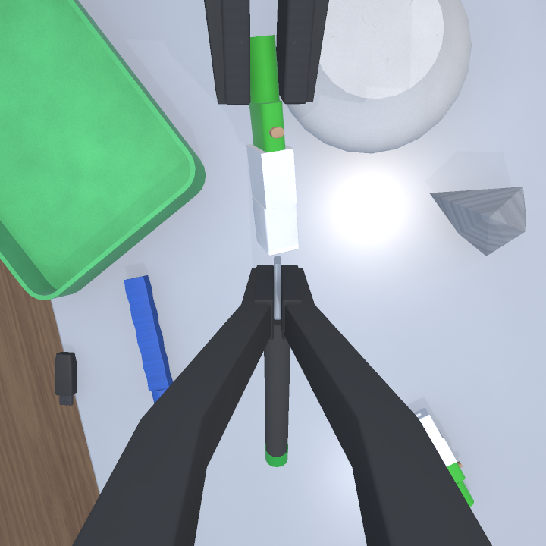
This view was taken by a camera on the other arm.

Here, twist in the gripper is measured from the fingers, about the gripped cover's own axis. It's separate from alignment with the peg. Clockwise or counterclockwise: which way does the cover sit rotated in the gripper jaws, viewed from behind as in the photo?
Counterclockwise
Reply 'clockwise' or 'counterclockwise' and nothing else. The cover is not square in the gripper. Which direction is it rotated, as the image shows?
counterclockwise
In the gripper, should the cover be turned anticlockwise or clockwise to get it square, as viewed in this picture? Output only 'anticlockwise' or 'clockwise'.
clockwise
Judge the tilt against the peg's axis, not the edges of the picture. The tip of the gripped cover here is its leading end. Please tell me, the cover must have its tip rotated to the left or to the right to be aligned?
To the left.
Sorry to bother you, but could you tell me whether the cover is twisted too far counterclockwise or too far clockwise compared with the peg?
Counterclockwise
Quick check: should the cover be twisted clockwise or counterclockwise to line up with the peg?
clockwise
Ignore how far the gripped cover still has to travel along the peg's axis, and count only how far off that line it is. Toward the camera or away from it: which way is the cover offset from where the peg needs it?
Toward
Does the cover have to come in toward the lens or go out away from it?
out
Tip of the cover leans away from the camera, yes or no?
No
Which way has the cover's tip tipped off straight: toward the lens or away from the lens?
Toward the lens, by 3°.
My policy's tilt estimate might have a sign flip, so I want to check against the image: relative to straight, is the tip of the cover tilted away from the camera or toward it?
The tip is tilted toward the camera.
